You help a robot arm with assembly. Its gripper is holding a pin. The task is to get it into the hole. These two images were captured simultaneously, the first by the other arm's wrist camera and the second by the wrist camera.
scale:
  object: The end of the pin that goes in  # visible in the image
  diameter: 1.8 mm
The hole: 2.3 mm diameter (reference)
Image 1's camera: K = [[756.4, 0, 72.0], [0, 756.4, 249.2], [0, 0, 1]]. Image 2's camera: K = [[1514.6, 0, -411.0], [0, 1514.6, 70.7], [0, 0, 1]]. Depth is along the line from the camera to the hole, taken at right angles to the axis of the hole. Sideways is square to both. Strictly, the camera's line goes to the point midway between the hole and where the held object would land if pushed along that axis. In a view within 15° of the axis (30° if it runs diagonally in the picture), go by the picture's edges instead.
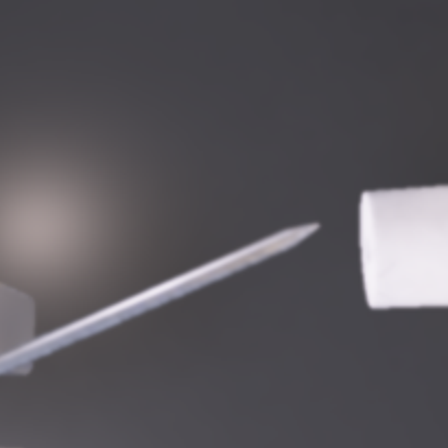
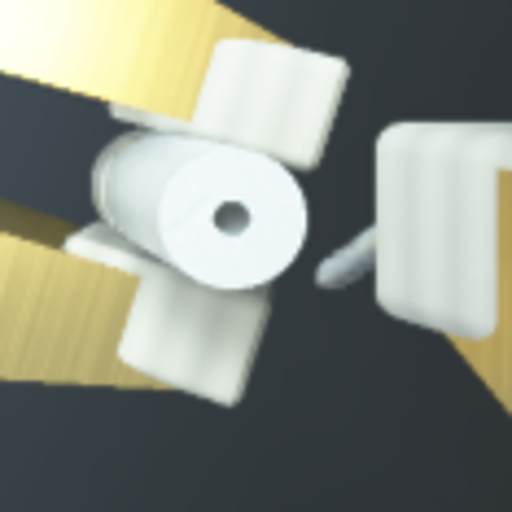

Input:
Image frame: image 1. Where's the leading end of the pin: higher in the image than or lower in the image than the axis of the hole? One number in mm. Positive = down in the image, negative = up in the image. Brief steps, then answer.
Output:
Tip at x=319, y=224, hole at x=368, y=249
Gap along the axis ≈ 3.3 mm
Pushed straight in, it lands at x=360, y=221
Its miss has a component of 28.4 px up in the image
Scale that way ≈ 12.3 px/mm
Offset = 28.4 / 12.3 = 2.3 mm
Answer: -2.3

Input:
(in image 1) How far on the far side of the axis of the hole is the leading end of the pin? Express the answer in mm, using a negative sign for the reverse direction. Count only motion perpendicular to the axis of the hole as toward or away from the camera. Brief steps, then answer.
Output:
Image 1: tip at x=319, y=224, hole at x=368, y=249
Image 2: tip at x=319, y=284, hole at x=231, y=218
Let g be the gap along the axis, d the offset away from image 1's camera, and s the offset downward in image 1
s ≈ -2.3 mm
In image 1 it looks 3.8 mm out along the axis: 0.99 g + 0.1 d = 3.8
In image 2 it looks 6.0 mm out along the axis: 0.28 g + 0.95 d - 0.11 s = 6.0
Solving: g = 3.3 mm, d = 5.1 mm
Answer: 5.1

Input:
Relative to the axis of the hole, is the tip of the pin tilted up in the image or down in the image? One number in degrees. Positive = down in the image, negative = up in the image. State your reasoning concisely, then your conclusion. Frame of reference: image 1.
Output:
Tip at x=319, y=224
20 mm back along its center line: x=107, y=317
If it were straight, that would be at x=93, y=238
The difference has a component of 78.0 px down in the image
At about 10.97 px/mm, that's 78.0 / 10.97 = 7.1 mm
Its rear end leans asin(7.1 / 20) = 21° that way, so its tip points up in the image
Answer: -21

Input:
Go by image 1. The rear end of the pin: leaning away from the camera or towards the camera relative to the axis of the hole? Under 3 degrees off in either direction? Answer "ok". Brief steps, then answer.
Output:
If it were straight, the pin would be seen about 87° from end-on
It's seen about 81° from end-on
Its rear end leans 87 - 81 = 6° towards the camera, so its tip points away from the camera
Answer: towards

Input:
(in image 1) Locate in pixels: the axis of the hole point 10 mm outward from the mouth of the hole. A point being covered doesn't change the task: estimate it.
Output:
x=237, y=256

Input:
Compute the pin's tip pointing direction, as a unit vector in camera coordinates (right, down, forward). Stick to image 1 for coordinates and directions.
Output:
[0.90, -0.41, -0.15]

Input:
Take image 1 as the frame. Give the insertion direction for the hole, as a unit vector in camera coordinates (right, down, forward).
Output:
[0.96, -0.06, -0.27]

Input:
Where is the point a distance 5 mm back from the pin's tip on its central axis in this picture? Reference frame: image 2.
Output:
x=346, y=265

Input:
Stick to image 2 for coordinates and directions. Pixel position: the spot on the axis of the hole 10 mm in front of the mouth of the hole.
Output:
x=282, y=238

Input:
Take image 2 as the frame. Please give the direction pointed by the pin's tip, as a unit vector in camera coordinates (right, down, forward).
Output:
[0.13, 0.35, 0.93]

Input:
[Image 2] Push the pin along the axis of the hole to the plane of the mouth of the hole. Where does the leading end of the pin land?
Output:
x=301, y=276
